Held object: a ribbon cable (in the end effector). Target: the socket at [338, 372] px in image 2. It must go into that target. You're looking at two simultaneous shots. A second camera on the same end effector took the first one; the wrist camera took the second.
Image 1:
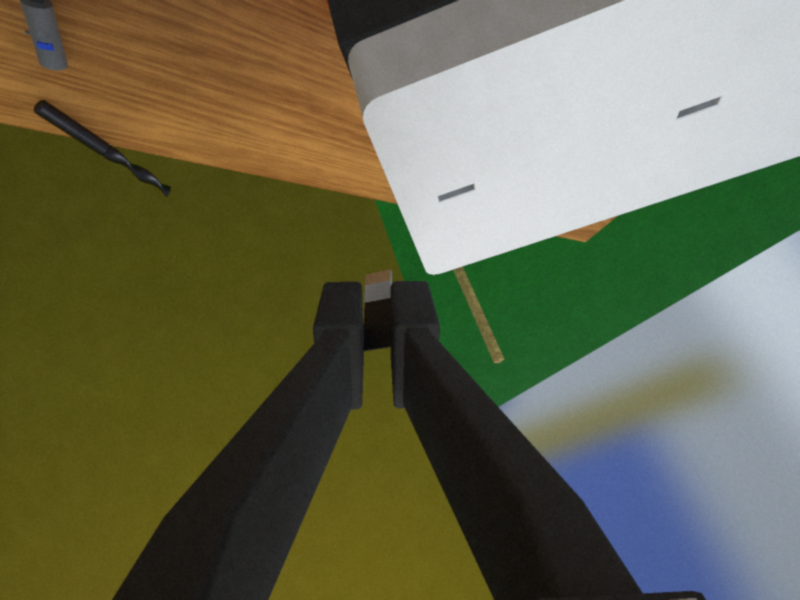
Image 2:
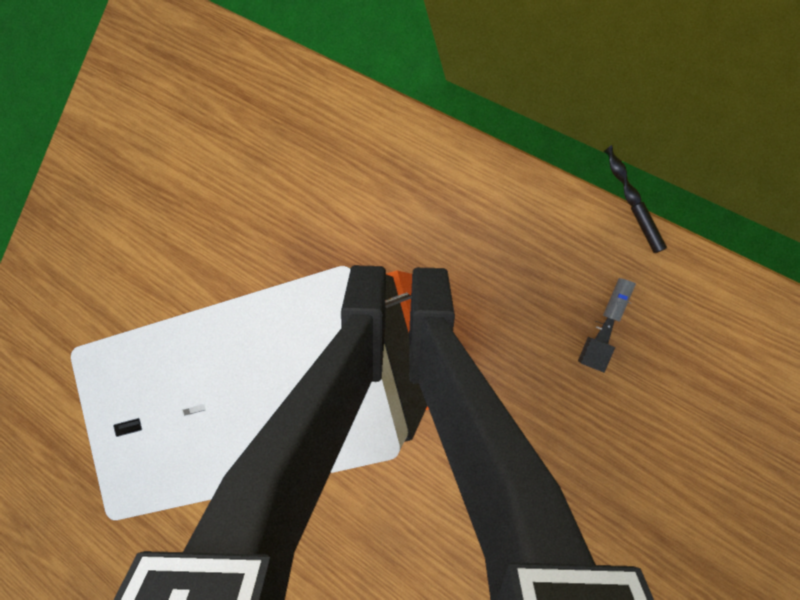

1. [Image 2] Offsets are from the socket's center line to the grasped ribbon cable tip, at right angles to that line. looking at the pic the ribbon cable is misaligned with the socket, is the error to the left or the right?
to the right
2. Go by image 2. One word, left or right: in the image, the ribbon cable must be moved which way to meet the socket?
left
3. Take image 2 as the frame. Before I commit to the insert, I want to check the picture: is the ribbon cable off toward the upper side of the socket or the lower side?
It's off toward the upper side in the picture.
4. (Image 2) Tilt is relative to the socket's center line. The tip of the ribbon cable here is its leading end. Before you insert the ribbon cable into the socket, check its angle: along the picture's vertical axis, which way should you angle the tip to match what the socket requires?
Down
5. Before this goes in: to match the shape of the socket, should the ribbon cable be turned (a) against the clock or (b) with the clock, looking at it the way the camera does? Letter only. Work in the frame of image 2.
b
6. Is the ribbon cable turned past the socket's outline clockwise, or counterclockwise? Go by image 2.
counterclockwise
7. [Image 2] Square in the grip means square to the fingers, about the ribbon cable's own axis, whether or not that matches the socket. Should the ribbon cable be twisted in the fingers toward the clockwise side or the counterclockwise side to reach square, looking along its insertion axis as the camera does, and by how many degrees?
the clockwise side, 22.2 degrees
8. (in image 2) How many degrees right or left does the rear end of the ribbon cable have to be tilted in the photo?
12.4° left.
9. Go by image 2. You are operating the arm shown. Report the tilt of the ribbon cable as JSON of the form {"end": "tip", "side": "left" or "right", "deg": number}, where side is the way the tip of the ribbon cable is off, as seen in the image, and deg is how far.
{"end": "tip", "side": "left", "deg": 12.4}
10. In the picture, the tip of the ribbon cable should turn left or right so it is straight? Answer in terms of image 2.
right
